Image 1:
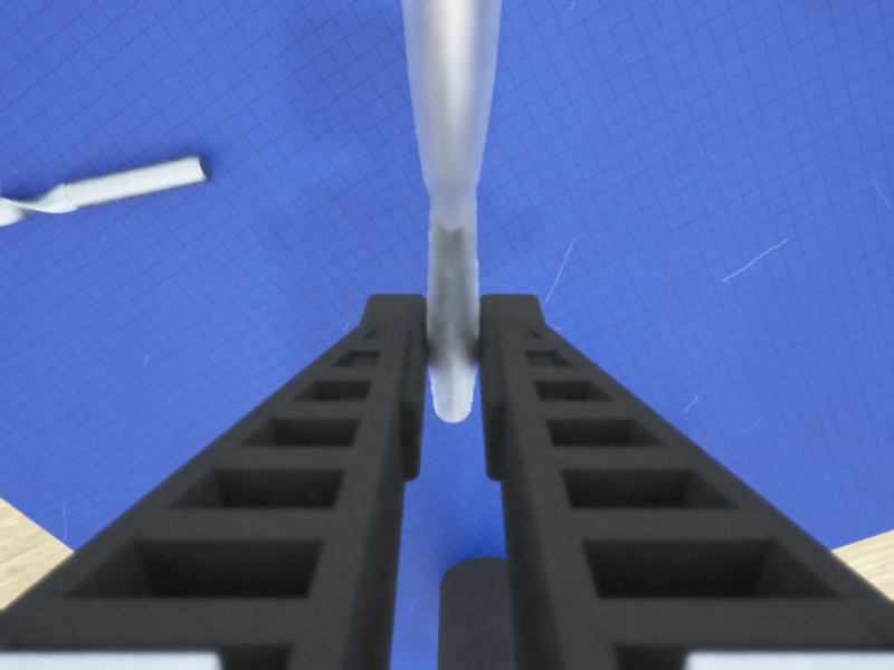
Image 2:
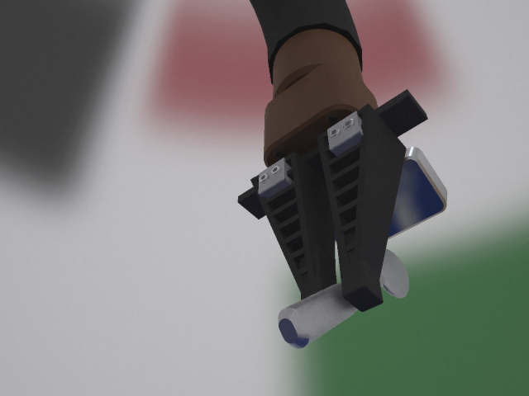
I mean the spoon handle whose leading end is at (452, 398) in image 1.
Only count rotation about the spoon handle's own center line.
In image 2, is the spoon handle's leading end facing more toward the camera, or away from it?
Toward
